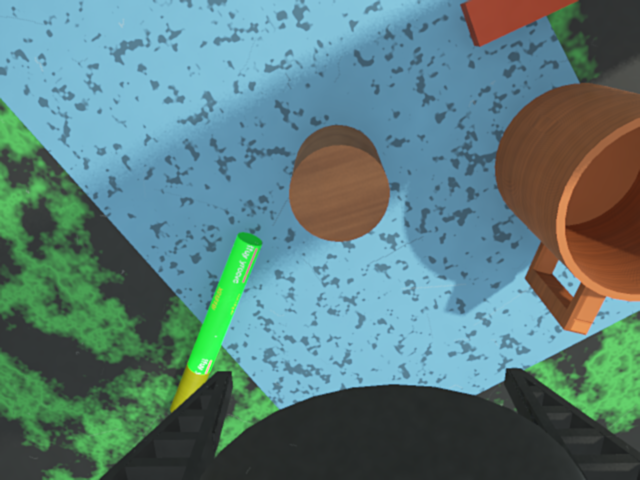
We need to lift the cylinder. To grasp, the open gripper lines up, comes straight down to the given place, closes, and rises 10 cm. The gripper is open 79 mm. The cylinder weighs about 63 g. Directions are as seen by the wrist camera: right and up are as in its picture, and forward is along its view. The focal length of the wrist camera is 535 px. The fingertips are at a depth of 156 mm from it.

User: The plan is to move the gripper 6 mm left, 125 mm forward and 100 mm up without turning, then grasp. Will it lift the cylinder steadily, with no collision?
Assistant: No.

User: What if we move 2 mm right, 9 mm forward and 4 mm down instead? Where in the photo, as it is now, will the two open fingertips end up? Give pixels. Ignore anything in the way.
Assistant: (242, 383) and (500, 380)

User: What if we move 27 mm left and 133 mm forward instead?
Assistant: (222, 314) and (368, 313)

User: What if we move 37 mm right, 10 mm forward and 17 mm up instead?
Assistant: (357, 316) and (614, 312)

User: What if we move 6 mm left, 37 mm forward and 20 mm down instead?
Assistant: (233, 409) and (453, 407)

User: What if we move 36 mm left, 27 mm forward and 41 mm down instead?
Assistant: (139, 478) and (370, 477)

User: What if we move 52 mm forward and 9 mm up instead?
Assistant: (254, 320) and (458, 317)
